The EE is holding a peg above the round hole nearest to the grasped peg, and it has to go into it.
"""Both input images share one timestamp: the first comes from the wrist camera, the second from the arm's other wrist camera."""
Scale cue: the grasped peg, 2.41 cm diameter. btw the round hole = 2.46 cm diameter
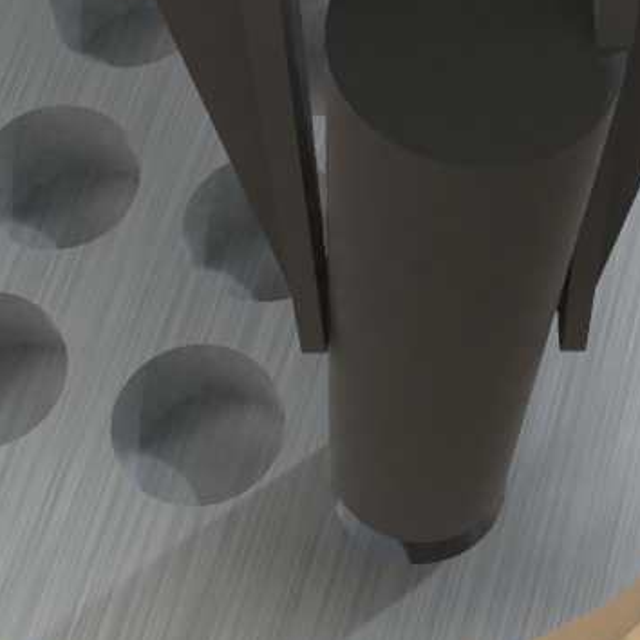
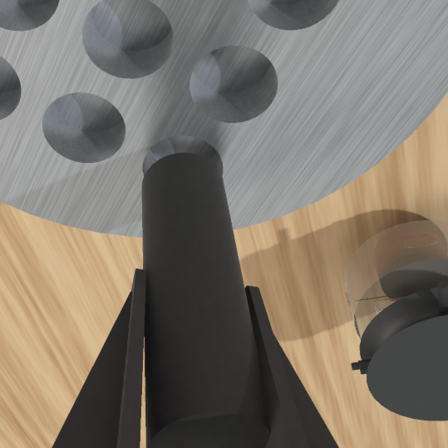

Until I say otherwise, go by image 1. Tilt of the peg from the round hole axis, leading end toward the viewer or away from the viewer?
Toward
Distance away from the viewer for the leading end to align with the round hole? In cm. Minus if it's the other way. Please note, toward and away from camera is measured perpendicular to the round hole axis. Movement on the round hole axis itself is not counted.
0.00
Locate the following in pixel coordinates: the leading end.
[419, 457]
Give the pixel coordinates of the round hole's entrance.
[419, 479]
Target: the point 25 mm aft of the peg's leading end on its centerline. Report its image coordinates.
[430, 375]
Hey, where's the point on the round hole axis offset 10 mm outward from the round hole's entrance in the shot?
[417, 455]
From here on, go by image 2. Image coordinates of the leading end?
[182, 187]
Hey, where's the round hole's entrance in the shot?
[182, 169]
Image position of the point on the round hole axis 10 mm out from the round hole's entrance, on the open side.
[182, 189]
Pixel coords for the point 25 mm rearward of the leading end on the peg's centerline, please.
[188, 242]
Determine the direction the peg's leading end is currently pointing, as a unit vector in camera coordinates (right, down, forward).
[-0.05, -0.53, 0.85]
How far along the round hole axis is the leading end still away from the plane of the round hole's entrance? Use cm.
0.89 cm
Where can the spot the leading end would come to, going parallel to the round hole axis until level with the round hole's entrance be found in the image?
[183, 169]
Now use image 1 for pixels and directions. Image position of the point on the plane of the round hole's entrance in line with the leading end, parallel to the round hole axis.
[420, 479]
